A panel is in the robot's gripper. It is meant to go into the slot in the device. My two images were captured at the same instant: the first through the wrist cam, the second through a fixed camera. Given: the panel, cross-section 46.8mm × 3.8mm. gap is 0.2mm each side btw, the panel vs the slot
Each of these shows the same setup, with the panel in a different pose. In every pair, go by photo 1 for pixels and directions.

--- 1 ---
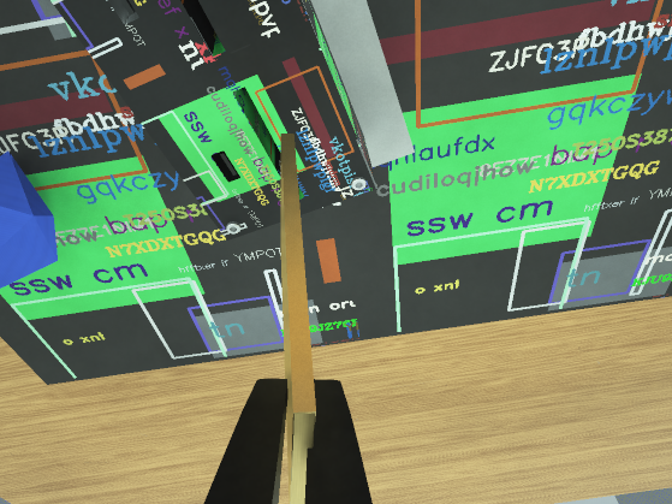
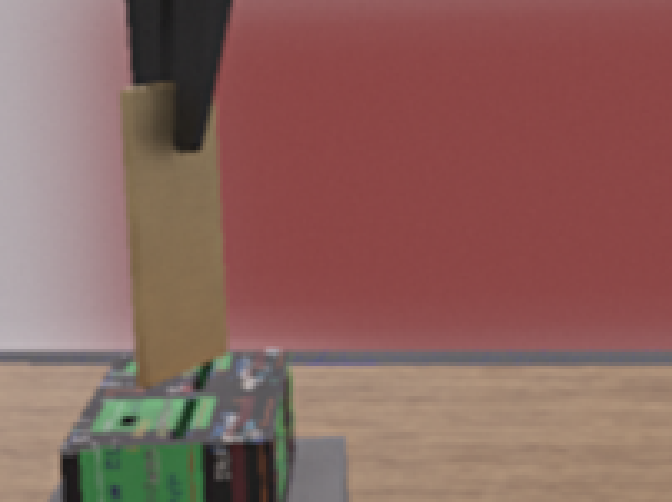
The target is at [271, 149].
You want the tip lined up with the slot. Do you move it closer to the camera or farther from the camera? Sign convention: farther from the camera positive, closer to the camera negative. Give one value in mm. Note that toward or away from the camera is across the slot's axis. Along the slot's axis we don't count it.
-6.9

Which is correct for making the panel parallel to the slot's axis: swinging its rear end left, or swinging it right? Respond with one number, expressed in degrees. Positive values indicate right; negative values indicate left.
0

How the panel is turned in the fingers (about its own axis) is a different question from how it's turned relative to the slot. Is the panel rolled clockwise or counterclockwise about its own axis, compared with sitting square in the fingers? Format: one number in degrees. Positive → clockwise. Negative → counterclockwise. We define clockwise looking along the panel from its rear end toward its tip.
3

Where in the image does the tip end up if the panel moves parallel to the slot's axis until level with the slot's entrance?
[285, 166]

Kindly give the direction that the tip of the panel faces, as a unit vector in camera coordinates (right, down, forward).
[-0.06, -0.67, 0.74]

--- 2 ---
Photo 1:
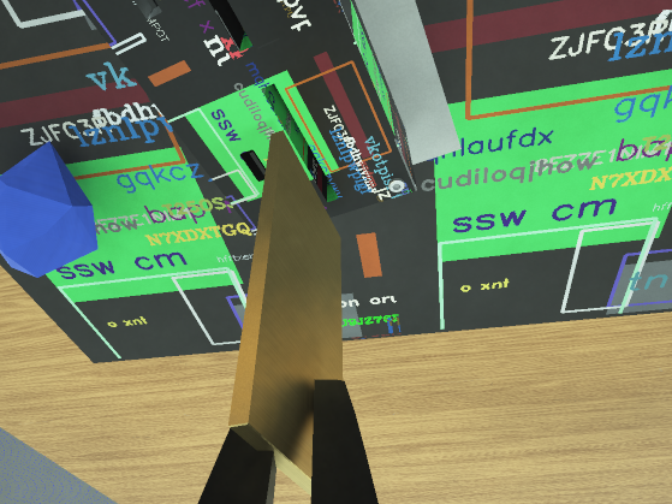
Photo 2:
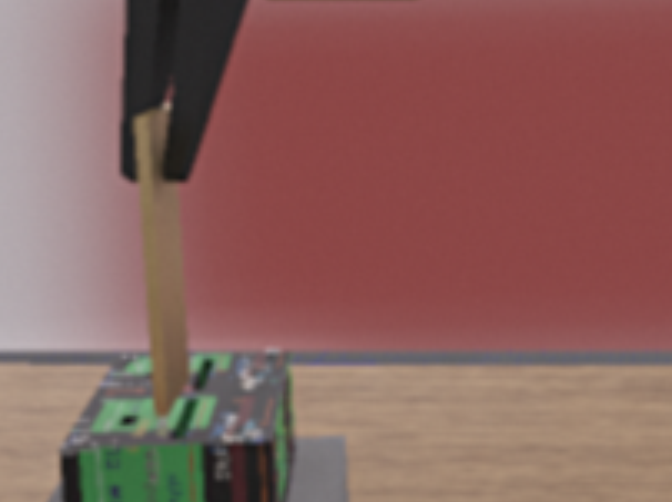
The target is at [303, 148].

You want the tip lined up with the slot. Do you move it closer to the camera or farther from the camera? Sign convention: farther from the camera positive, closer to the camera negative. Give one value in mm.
-9.5

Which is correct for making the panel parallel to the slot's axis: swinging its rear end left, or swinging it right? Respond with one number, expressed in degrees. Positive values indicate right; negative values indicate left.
0

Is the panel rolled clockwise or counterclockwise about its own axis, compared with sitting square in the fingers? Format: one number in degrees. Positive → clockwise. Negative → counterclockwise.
-22

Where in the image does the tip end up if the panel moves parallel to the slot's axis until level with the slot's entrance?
[309, 172]

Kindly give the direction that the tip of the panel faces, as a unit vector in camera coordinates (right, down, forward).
[0.03, -0.70, 0.71]

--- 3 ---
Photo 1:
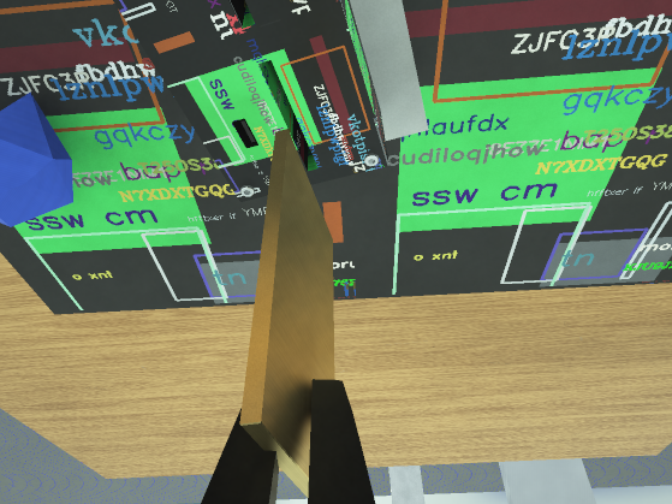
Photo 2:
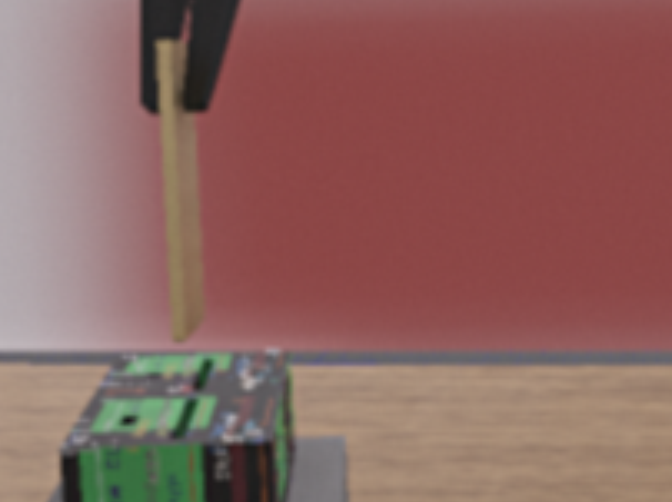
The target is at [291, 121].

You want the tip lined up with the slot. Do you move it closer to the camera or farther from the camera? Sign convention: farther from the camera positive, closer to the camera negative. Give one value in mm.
-5.5

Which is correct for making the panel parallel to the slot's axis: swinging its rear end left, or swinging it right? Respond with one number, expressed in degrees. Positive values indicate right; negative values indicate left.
2

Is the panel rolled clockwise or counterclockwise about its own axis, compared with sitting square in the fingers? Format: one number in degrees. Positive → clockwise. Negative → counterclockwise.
-17

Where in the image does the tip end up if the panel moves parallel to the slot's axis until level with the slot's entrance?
[306, 134]

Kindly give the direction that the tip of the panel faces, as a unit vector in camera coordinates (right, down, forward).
[0.02, -0.70, 0.71]

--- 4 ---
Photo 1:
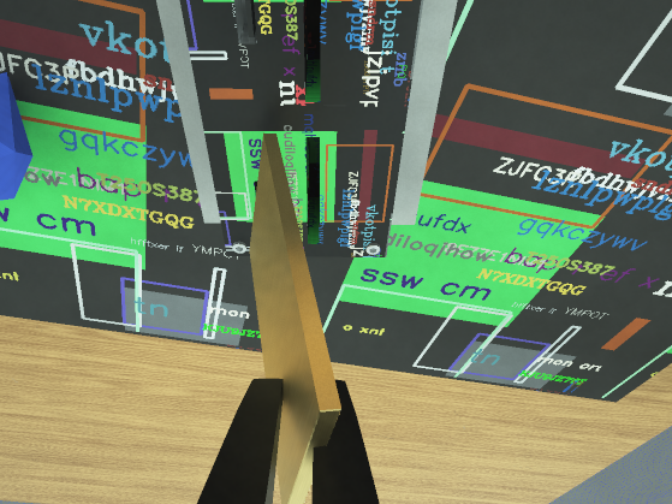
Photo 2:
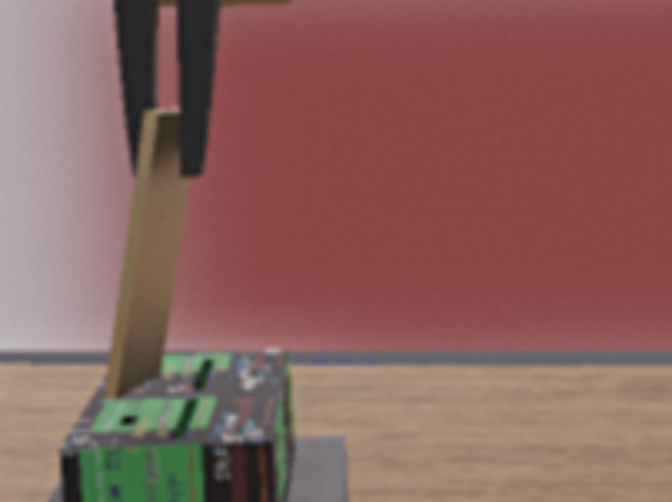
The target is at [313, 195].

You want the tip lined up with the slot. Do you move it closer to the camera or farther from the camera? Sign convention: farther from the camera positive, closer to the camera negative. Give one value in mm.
5.5

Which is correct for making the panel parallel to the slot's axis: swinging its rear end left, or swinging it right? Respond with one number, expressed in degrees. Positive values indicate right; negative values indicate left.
-11

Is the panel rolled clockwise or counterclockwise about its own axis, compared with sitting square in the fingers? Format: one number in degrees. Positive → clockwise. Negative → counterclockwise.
10

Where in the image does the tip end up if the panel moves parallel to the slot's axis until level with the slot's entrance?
[264, 179]

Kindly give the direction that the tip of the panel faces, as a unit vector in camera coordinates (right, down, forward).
[-0.17, -0.67, 0.72]

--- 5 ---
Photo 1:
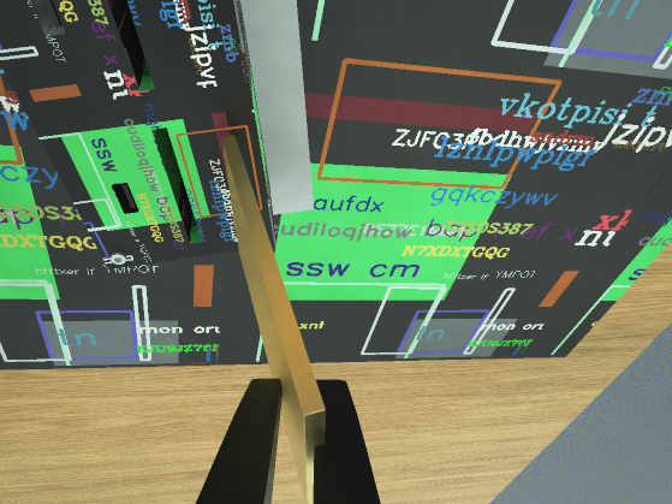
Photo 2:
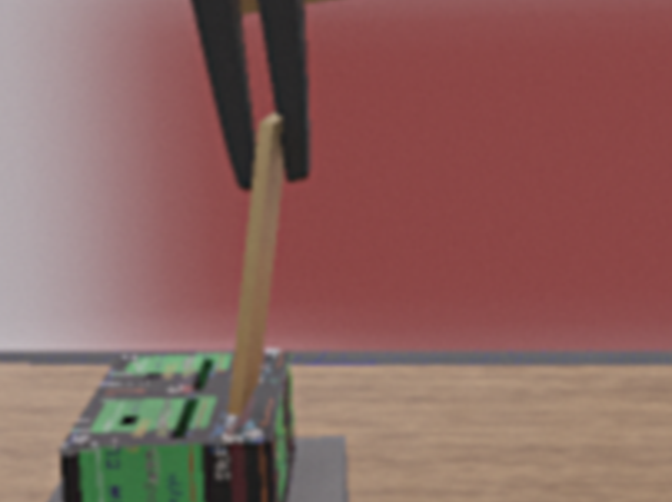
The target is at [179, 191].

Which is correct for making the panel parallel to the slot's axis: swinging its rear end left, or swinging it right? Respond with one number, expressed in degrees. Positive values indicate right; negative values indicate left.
-9

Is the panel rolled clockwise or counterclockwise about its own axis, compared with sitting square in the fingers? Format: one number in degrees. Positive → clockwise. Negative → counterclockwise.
0

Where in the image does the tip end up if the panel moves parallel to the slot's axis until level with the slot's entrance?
[236, 187]

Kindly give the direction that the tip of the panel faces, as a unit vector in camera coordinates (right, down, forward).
[-0.28, -0.66, 0.70]
